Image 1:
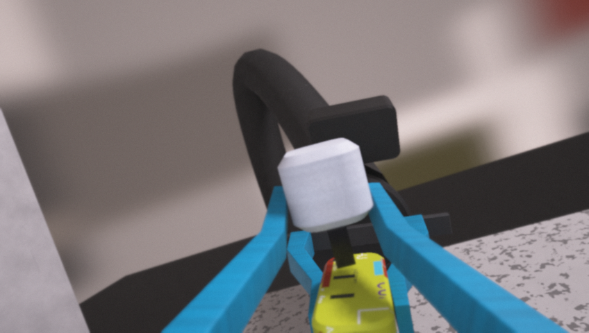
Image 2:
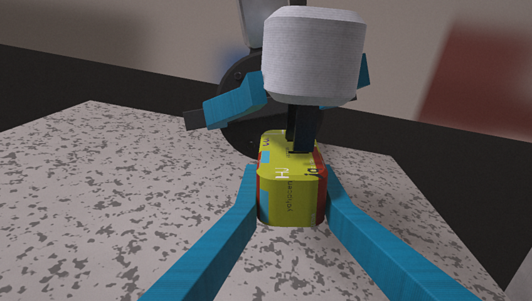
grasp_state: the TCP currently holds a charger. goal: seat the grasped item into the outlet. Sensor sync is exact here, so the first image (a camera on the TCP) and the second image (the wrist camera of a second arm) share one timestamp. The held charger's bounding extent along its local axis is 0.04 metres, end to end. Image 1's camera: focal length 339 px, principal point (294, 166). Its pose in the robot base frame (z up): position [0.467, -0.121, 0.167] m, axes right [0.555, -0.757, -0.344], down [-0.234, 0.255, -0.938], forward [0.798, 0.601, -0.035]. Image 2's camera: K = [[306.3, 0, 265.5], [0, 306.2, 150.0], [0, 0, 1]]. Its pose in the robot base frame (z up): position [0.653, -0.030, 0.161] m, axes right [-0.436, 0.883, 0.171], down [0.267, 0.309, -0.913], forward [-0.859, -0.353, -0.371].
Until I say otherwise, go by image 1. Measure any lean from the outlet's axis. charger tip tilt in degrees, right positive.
4
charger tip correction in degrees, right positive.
-4
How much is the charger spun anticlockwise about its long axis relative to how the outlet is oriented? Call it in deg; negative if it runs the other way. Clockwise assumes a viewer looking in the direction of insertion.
9
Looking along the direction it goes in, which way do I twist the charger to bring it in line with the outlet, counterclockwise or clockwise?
Twist it 9° clockwise.
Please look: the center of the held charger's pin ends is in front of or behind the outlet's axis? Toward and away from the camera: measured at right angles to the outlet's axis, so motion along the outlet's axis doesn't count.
Behind
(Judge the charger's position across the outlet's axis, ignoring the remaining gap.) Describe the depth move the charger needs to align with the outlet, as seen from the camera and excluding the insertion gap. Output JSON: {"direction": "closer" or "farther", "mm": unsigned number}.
{"direction": "closer", "mm": 11.1}
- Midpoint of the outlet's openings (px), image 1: (343, 285)
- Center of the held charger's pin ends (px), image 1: (344, 258)
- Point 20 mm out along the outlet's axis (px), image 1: (331, 224)
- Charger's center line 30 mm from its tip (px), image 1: (322, 175)
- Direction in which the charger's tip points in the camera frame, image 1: [0.26, 0.96, 0.11]
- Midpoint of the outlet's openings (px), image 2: (297, 146)
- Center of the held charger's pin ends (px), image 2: (298, 145)
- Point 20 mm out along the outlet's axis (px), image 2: (299, 91)
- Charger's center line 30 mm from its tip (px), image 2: (308, 49)
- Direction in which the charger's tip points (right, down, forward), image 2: [-0.07, 0.95, 0.32]
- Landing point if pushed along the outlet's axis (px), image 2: (297, 157)
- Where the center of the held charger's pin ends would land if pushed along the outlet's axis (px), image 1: (346, 270)
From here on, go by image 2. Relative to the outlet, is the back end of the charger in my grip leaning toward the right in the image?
Yes
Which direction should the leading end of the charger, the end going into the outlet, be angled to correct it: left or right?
right
